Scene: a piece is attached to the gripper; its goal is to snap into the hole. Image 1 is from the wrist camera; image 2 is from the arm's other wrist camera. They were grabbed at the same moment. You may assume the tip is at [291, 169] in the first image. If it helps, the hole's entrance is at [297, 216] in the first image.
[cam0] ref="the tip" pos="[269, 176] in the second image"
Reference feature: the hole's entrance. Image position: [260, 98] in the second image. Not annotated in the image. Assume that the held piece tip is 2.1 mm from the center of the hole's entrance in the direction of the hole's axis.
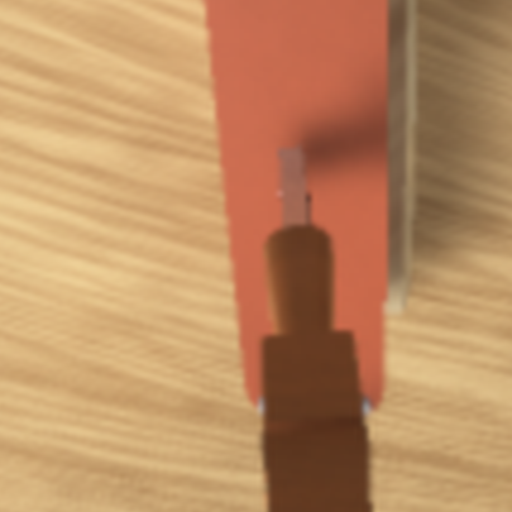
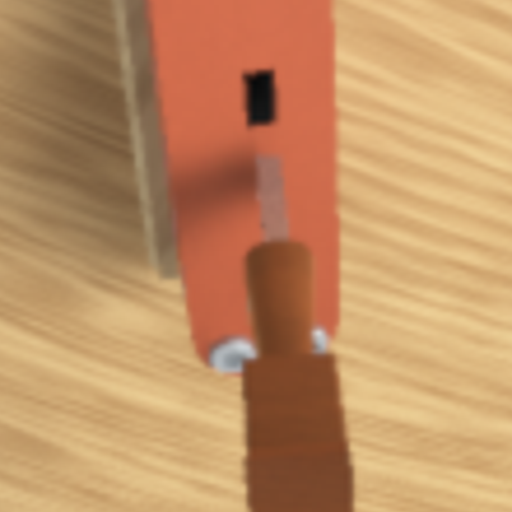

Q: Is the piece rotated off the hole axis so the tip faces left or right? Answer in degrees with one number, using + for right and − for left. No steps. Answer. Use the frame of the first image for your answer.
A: -7
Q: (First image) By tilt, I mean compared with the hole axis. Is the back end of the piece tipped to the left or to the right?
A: right
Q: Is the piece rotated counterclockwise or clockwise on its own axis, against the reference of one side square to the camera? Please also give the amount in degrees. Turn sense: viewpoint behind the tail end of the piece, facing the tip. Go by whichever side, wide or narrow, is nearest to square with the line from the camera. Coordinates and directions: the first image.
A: Hard to tell from this view: probably between 16 deg clockwise and 13 deg counterclockwise. A closer look or another angle would help.
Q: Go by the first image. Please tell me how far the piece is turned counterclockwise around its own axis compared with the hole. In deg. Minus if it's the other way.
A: 0
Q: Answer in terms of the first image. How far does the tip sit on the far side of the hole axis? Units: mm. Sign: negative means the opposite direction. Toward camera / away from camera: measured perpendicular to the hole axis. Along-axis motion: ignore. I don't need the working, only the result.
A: -8.9
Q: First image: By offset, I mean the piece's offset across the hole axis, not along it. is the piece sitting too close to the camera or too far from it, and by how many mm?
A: too close to the camera, 8.9 mm
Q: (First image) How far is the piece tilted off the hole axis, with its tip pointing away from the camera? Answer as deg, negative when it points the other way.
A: 3
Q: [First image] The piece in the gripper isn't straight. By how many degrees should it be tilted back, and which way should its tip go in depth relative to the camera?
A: 3°, tip toward the camera
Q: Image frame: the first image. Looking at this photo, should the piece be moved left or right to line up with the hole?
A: It should be moved right.
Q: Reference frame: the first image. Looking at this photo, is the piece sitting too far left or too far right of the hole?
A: It's sitting too far left.
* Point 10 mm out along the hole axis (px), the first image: [290, 277]
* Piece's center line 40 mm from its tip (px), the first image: [314, 457]
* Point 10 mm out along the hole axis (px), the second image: [278, 150]
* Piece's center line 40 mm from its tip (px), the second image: [297, 477]
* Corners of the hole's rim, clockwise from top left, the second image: [242, 72], [274, 68], [277, 123], [246, 127]
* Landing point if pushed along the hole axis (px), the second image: [266, 165]
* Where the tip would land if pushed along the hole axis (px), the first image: [292, 156]
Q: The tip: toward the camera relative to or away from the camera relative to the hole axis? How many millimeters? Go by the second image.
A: Away, 8.8 mm
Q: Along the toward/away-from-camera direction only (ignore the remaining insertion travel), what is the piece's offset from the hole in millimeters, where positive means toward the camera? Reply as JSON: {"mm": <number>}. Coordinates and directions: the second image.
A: {"mm": -8.8}
